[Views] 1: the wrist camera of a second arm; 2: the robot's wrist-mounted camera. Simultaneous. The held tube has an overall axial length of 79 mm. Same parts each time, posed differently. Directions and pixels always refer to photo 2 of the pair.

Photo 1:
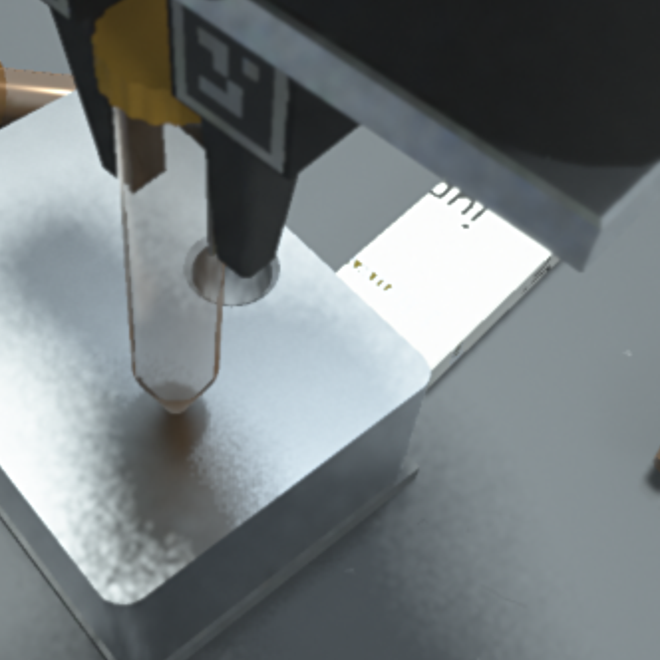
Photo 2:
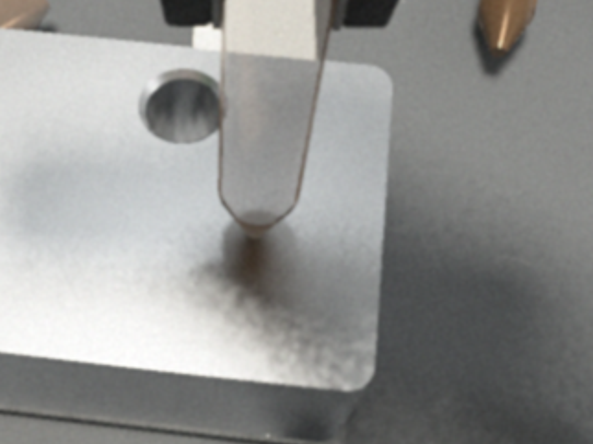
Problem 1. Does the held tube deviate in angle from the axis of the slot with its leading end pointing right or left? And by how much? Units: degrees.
0°

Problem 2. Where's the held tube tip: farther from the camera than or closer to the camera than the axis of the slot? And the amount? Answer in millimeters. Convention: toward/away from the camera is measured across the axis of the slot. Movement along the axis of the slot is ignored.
28.1 mm closer

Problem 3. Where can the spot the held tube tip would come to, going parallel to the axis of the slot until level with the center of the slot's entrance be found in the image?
(254, 230)

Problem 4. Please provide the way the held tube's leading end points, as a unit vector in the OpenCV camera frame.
[0.00, 0.34, 0.94]

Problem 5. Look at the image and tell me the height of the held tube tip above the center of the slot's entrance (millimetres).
0.2

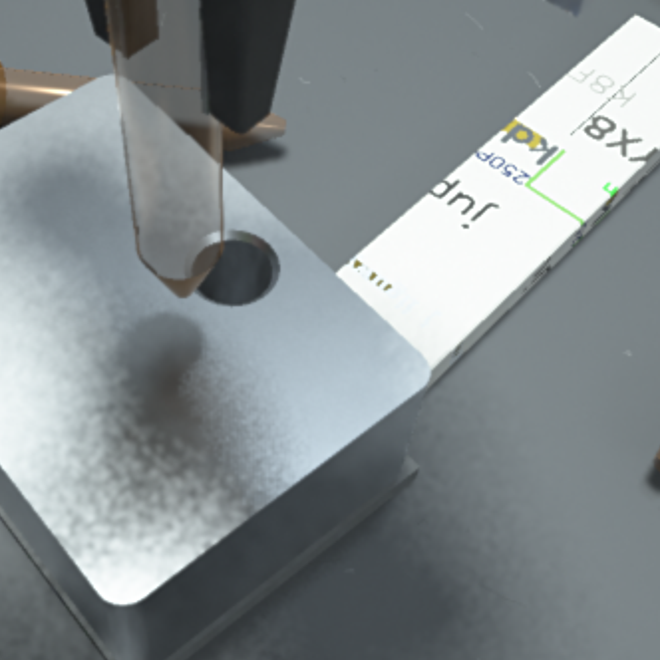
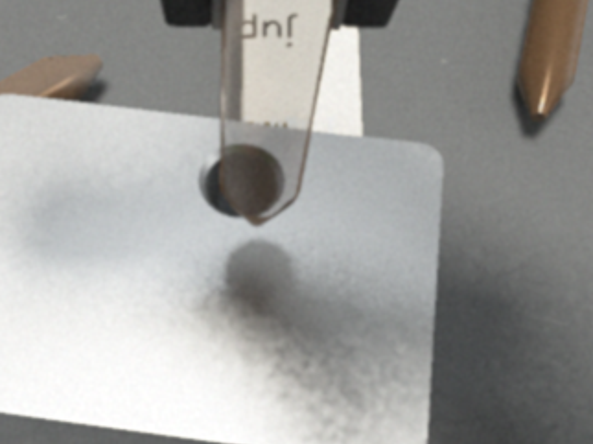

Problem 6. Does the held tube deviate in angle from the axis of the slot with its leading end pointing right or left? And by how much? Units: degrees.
0°

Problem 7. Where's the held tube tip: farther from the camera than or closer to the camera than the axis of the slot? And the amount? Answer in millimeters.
14.8 mm closer

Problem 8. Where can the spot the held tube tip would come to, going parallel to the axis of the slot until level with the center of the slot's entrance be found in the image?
(254, 244)

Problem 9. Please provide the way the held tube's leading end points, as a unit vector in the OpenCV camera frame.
[0.00, 0.29, 0.96]

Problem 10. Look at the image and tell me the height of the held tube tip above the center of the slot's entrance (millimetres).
10.0
